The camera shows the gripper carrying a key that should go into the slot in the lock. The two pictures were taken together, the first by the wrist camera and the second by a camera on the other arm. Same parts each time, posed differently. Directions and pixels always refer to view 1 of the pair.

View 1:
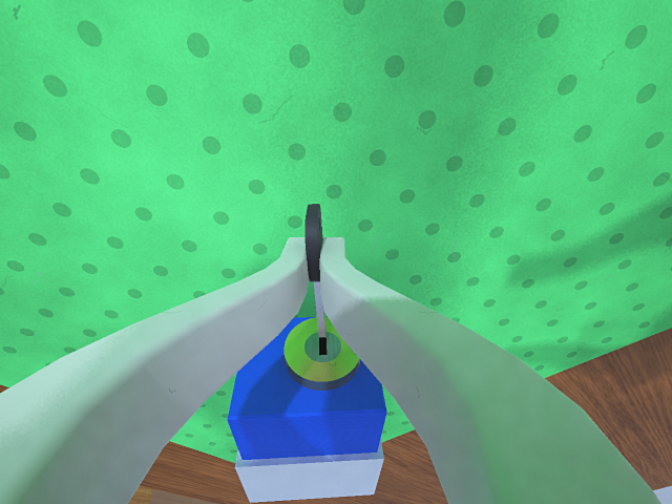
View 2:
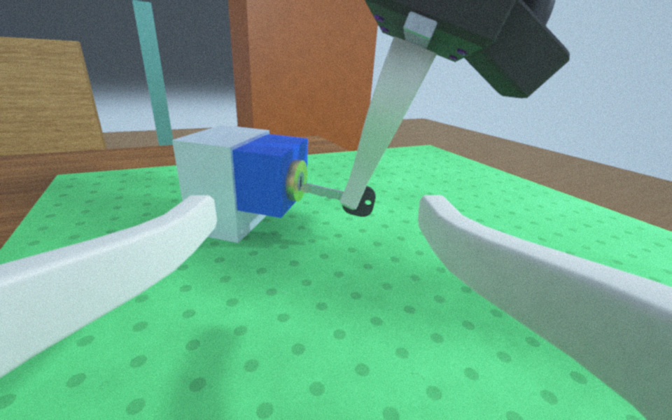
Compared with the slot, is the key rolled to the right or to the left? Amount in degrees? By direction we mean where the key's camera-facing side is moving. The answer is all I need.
Left, 3°
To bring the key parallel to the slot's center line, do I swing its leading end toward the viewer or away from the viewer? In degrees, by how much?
Away, 6°
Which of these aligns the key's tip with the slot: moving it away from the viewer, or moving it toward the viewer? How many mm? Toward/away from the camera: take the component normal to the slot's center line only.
Toward, 4.3 mm
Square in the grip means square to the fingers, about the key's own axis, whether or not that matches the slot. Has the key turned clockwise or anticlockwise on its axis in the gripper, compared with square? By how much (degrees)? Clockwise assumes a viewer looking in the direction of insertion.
0°
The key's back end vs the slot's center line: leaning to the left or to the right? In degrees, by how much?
Left, 3°
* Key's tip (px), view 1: [322, 335]
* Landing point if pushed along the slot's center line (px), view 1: [322, 336]

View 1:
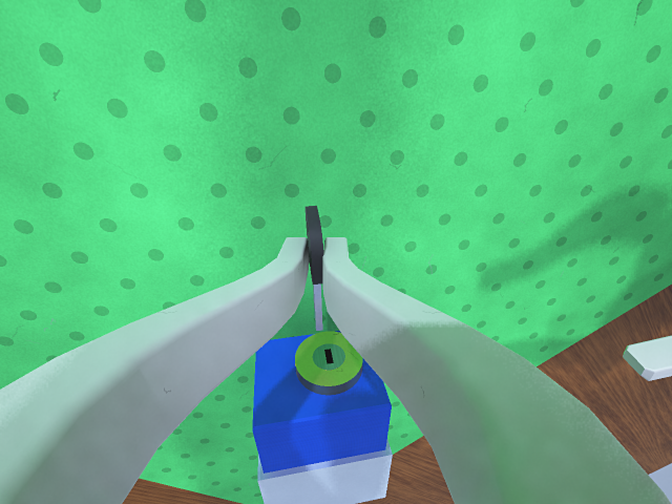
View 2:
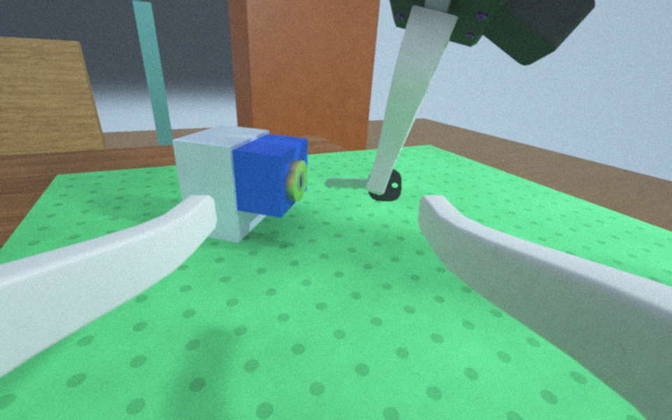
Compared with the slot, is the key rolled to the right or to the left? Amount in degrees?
Left, 1°
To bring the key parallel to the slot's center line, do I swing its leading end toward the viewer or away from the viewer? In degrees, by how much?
Toward, 7°
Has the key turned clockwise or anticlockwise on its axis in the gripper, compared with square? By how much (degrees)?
Anticlockwise, 9°
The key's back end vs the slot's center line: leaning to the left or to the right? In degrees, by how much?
0°
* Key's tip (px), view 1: [318, 328]
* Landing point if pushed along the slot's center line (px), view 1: [320, 356]

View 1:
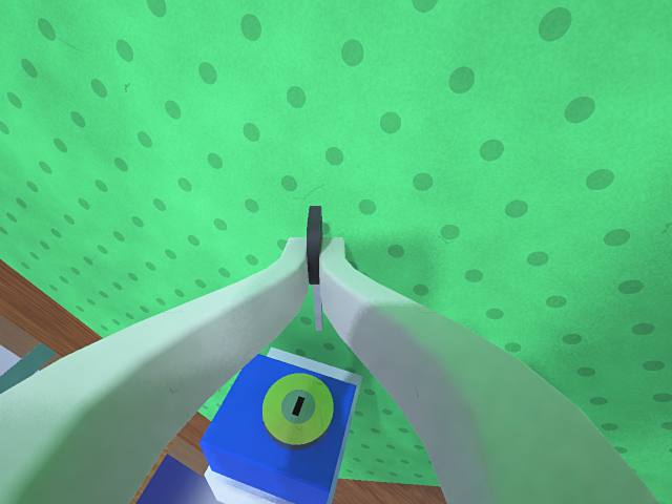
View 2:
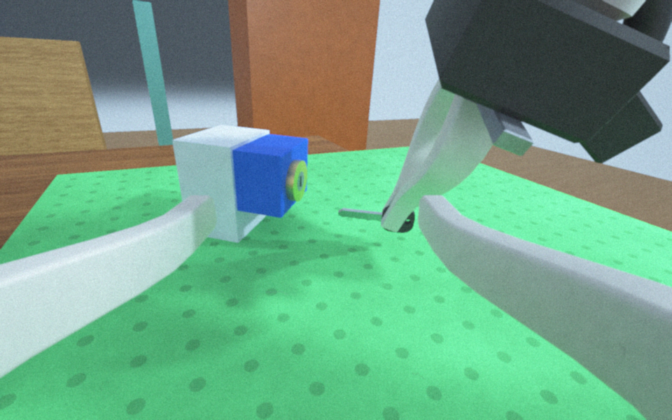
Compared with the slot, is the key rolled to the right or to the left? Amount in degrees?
Right, 16°
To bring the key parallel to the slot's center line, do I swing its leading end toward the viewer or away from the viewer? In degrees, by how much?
Away, 1°
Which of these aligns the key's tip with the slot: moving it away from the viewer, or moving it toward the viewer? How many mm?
Toward, 16.8 mm
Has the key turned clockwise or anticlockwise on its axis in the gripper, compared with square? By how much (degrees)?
0°
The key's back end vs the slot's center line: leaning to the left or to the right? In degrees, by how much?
Left, 5°
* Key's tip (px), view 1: [319, 328]
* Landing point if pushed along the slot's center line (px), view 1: [315, 366]

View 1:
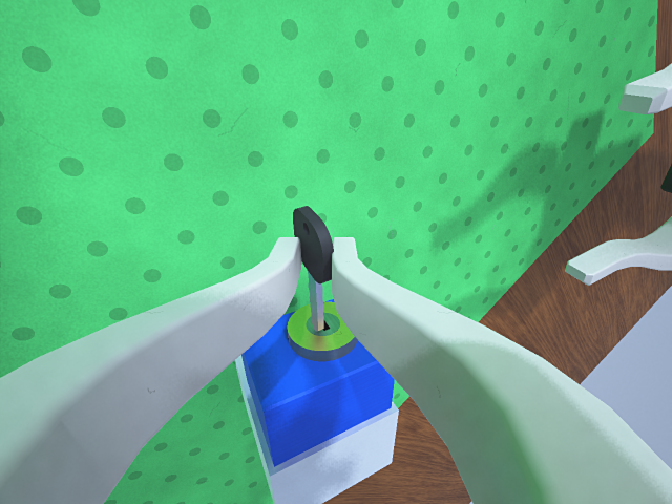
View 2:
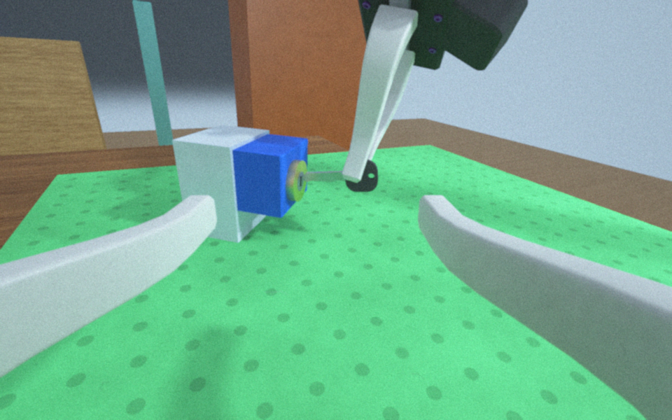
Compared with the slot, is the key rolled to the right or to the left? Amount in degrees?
Right, 2°
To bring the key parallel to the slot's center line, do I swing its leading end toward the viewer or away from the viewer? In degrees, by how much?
Toward, 9°
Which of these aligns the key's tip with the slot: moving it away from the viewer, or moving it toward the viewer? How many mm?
Away, 2.5 mm
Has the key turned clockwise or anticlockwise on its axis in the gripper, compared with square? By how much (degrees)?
Anticlockwise, 29°
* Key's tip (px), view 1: [317, 328]
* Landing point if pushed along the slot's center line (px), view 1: [317, 328]
